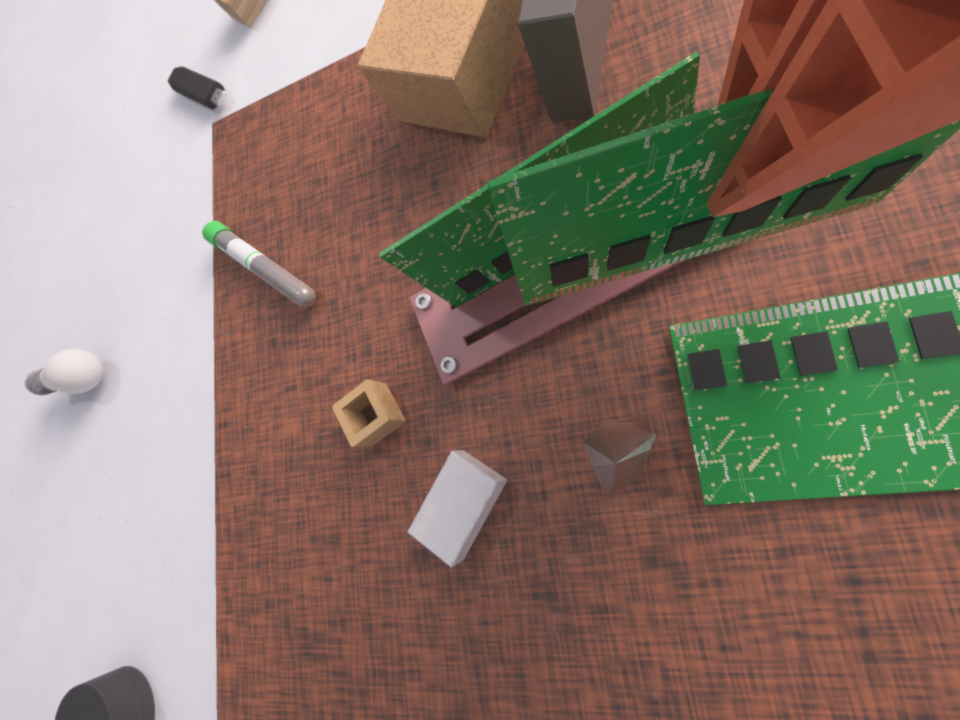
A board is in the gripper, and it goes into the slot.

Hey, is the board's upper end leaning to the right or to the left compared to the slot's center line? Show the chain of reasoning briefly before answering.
Leading end at (690, 255)
10 mm back along its center line: (700, 237)
If it were straight, that would be at (693, 240)
The difference has a component of 7.7 px to the right
At about 4.57 px/mm, that's 7.7 / 4.57 = 1.7 mm
Its upper end leans asin(1.7 / 10) = 10° that way, so its leading end points to the left
=> Right
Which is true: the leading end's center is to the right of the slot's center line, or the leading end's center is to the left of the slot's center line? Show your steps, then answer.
Leading end at (690, 255), slot at (580, 278)
Gap along the axis ≈ 24.9 mm
Pushed straight in, it lands at (685, 284)
Its miss has a component of 102.0 px to the right
Scale that way ≈ 3.25 px/mm
Offset = 102.0 / 3.25 = 31.4 mm
=> Right
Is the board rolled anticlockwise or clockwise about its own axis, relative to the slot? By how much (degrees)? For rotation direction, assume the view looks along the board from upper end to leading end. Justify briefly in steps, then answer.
Across its leading end, its midline runs from (532, 301) to (865, 205)
Matched to the slot, that would run from (541, 324) to (849, 182)
So it's rolled about 10° clockwise
=> 10° clockwise
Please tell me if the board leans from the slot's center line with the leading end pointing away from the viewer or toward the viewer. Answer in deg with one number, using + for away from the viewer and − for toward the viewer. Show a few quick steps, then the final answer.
Leading end at (690, 255)
10 mm back along its center line: (700, 237)
If it were straight, that would be at (693, 240)
The difference has a component of 1.9 px away from the viewer
At about 3.85 px/mm, that's 1.9 / 3.85 = 0.5 mm
Its upper end leans asin(0.5 / 10) = 3° that way, so its leading end points toward the viewer
=> -3
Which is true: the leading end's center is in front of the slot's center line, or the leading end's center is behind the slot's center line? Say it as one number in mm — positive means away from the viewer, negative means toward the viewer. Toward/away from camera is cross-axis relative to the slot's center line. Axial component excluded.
-9.6
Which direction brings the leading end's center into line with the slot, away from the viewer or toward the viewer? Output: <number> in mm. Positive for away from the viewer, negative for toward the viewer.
+9.6
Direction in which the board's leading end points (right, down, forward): [0.20, 0.24, 0.95]
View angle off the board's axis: 28°
